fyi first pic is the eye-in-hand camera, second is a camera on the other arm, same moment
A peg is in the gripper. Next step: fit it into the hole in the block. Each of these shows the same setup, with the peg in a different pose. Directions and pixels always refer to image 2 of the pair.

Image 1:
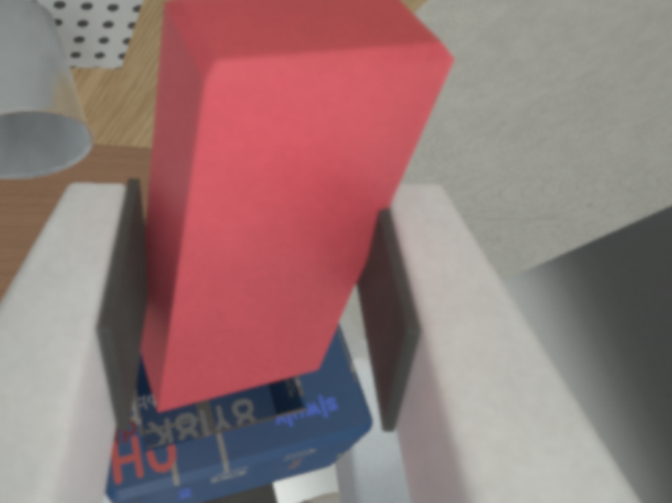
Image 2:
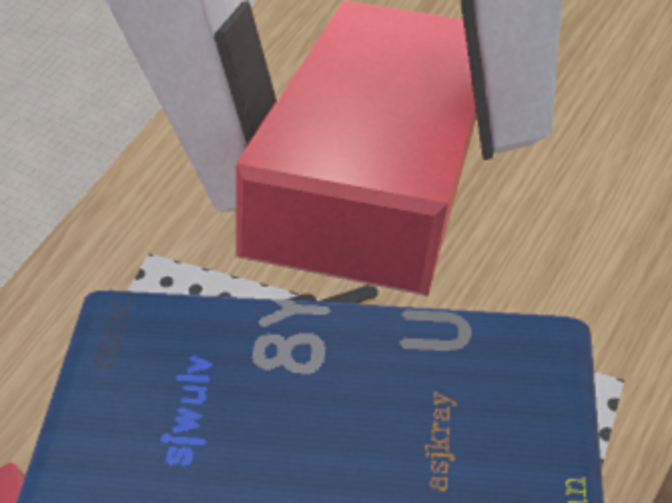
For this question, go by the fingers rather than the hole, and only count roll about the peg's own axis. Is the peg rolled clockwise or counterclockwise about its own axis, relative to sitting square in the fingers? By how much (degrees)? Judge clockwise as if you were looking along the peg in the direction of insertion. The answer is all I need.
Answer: 20° counterclockwise
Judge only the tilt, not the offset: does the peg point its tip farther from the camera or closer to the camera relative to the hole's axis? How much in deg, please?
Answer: 11° closer
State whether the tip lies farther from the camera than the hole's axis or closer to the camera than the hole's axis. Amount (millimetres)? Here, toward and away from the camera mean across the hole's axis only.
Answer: 2.0 mm closer
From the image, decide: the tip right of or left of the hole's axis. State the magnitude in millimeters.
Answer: 0.2 mm left

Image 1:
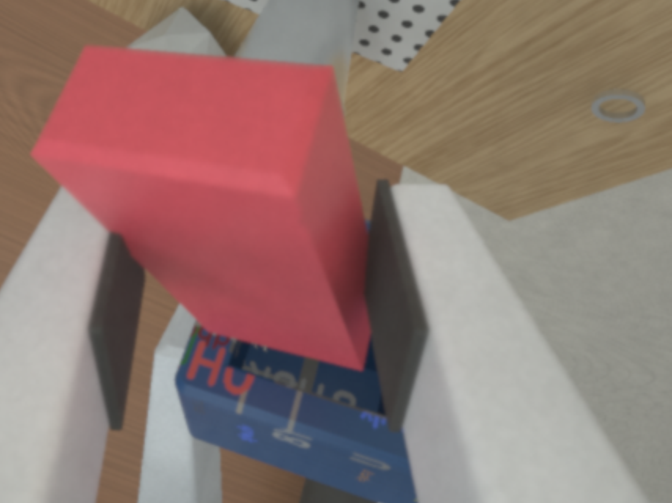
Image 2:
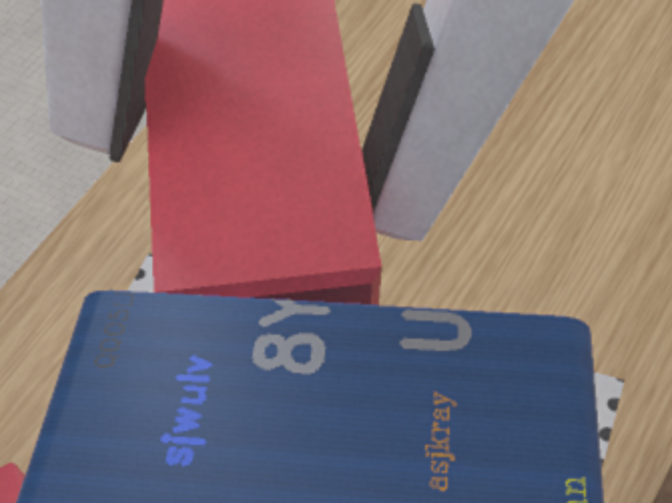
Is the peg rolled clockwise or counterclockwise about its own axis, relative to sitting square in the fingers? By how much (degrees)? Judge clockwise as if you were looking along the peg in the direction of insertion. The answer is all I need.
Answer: 17° clockwise
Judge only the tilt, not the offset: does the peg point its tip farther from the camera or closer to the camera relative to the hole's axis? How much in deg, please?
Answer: 6° farther
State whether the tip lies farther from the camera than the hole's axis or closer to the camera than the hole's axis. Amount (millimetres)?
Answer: 1.1 mm farther
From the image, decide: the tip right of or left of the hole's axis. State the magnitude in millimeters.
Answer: 5.6 mm left

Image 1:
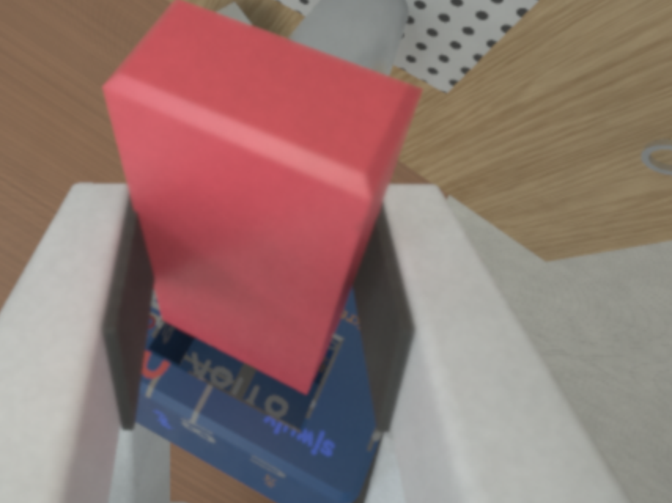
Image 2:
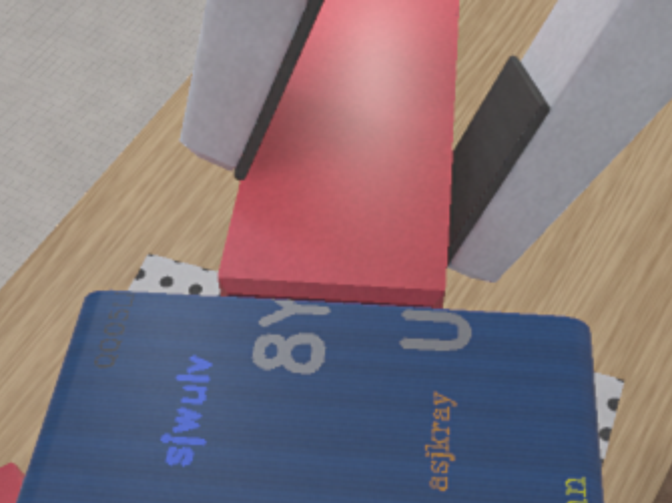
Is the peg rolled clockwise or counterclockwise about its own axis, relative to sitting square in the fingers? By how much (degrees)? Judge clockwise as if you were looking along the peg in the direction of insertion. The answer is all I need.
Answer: 27° clockwise
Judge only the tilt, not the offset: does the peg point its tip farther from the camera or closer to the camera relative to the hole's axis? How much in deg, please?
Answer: 0°
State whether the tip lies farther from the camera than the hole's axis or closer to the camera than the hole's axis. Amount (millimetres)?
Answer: 0.8 mm farther
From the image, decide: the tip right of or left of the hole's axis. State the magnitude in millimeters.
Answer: 0.9 mm right
